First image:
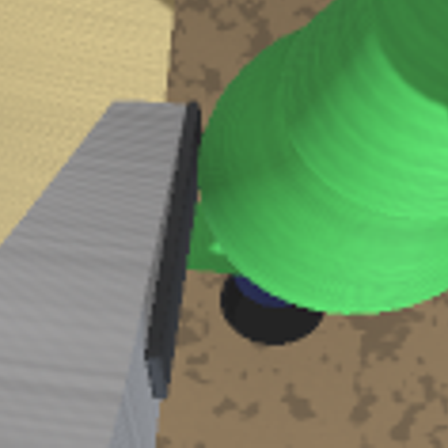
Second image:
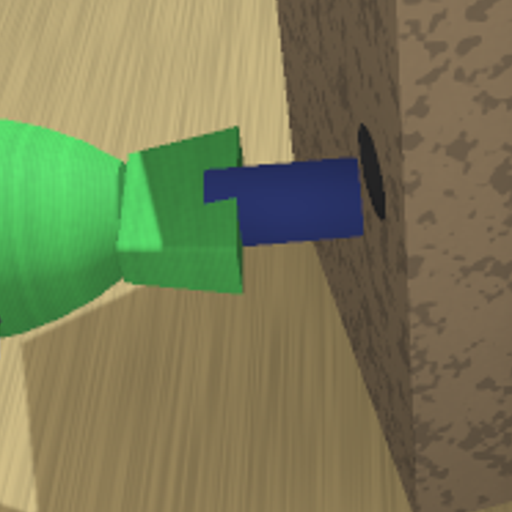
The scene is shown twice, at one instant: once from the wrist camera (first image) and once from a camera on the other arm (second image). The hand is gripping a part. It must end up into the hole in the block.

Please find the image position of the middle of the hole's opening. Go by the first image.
(273, 300)

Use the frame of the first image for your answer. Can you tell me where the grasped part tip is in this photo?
(275, 270)

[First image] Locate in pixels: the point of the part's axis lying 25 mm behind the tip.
(326, 210)

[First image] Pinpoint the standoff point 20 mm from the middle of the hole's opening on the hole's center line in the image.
(258, 257)

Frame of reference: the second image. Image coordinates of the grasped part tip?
(360, 196)

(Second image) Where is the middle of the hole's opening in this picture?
(371, 171)

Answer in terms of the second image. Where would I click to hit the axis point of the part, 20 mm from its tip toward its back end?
(147, 214)

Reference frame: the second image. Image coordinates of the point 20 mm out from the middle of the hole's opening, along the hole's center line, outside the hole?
(157, 218)

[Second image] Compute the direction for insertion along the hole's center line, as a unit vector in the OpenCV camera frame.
[0.96, -0.20, 0.21]

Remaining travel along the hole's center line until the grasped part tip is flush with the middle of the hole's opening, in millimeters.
1.2 mm

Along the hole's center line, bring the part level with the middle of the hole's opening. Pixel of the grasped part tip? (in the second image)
(372, 193)

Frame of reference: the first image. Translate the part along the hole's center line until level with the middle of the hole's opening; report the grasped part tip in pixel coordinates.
(275, 273)

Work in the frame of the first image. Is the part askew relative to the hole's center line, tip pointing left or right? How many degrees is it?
12° left

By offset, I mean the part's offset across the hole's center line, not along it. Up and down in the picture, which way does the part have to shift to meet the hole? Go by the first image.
Down

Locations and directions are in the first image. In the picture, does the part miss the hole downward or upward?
It misses upward in the picture.

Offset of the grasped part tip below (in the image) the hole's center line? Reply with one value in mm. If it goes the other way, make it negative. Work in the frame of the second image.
+2.0

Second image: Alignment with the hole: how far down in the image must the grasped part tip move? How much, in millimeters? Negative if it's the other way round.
-2.0

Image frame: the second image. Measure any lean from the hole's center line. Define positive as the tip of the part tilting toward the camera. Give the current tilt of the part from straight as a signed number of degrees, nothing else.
9

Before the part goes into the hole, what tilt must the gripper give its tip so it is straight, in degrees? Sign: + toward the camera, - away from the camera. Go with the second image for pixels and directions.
-9°
